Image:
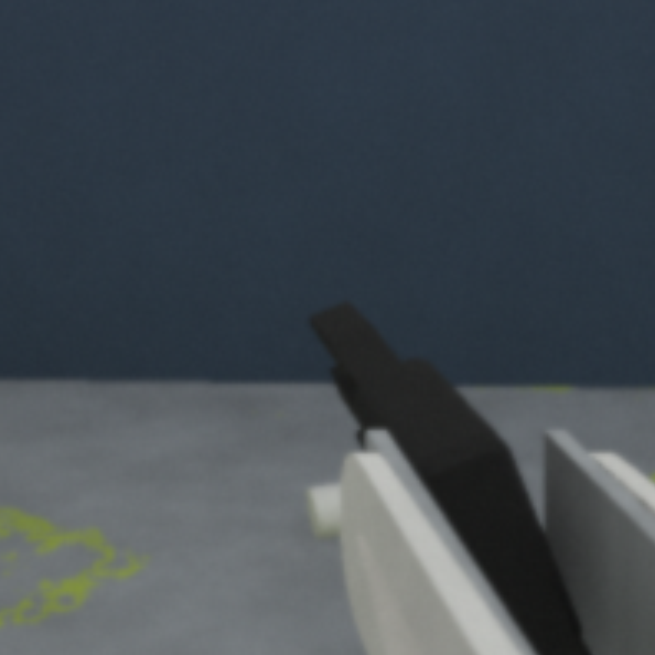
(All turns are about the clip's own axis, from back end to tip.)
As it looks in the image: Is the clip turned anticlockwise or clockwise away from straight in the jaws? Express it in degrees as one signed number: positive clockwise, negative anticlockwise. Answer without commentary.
-22

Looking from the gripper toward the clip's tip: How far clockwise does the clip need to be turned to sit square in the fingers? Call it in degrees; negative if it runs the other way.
22

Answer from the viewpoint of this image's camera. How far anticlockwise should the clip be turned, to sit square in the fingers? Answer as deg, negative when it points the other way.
-22

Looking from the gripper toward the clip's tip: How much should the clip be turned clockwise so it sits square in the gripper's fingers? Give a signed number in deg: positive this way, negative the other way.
22
